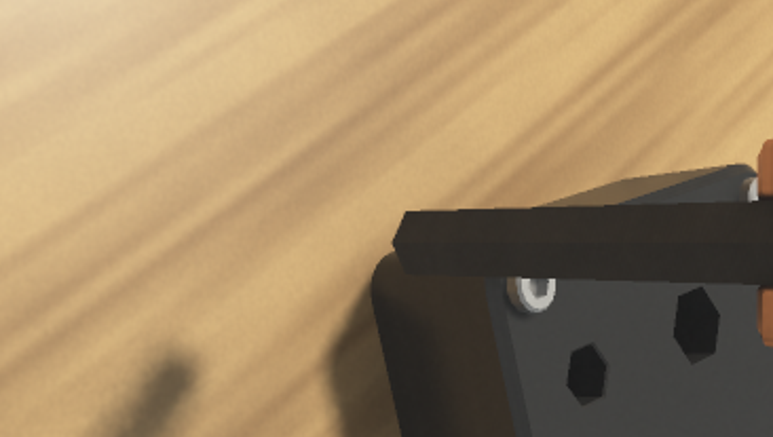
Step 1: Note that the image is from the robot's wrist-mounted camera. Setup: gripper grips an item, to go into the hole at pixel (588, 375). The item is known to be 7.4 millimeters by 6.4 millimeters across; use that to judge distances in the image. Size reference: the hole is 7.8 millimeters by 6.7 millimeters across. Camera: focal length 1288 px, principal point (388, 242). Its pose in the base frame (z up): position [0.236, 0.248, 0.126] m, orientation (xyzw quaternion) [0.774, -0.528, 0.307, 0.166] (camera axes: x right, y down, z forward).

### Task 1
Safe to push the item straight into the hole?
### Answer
No. Swing the item's tail end 4 degrees up in the image, pivoting on its leading end. Roll it 13 degrees counterclockwise, as seen from its tail end. Move the item 15 mm down in the image and 33 mm away from the camera. Then push it straight in.
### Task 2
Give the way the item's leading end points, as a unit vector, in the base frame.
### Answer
[0.07, 0.02, -1.00]
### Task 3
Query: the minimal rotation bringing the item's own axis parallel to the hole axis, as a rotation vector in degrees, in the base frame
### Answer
[-1, 4, 0]
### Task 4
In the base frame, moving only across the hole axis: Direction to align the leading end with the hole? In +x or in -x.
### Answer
-x
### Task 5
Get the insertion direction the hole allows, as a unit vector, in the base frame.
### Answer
[0.00, 0.00, -1.00]
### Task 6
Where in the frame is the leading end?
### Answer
(419, 242)
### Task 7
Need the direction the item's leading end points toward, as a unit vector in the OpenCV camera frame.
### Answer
[-0.65, 0.00, 0.76]
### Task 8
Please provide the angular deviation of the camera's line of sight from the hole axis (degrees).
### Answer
49 degrees
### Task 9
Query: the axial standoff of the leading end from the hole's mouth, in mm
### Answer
6 mm
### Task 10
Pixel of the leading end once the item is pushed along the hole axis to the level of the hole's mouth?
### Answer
(378, 247)
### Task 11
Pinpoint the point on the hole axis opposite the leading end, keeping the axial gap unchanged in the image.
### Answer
(630, 375)
